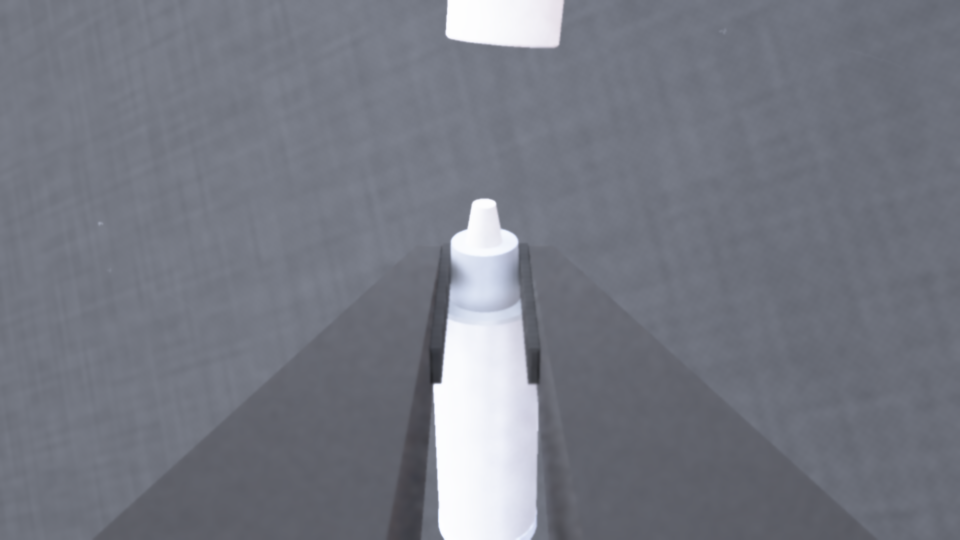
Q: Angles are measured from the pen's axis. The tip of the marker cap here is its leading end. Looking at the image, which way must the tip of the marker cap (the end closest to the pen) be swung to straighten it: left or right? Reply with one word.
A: right
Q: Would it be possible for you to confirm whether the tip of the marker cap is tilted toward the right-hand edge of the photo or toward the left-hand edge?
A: It is tilted toward the left-hand edge.
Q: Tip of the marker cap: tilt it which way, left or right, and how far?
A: 5° to the right
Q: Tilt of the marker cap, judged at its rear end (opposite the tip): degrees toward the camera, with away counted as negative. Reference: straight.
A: -9°
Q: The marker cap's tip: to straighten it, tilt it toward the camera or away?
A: Away, by 9°.
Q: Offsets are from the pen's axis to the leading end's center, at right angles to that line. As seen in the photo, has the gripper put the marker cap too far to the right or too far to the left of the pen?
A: It has put it too far to the right.
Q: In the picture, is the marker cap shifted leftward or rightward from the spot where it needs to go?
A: It's shifted rightward.
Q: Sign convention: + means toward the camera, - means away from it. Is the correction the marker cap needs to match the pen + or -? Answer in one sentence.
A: The correction is -.
